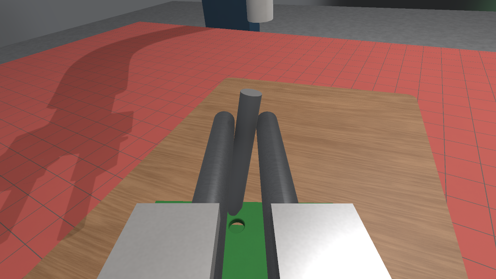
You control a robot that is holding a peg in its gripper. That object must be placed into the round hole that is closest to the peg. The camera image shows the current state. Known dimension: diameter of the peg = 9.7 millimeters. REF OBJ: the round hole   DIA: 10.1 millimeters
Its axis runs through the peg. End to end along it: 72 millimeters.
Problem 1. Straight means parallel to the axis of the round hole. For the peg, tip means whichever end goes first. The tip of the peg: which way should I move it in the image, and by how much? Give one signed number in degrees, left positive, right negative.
-13°

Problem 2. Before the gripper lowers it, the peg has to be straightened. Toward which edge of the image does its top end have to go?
Left

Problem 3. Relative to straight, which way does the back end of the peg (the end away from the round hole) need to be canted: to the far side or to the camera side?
Camera side

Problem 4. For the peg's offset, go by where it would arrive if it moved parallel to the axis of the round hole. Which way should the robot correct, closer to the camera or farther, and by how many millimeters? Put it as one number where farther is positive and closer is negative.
+2.6 mm

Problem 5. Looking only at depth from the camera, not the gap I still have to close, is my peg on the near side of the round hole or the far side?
It's on the near side.
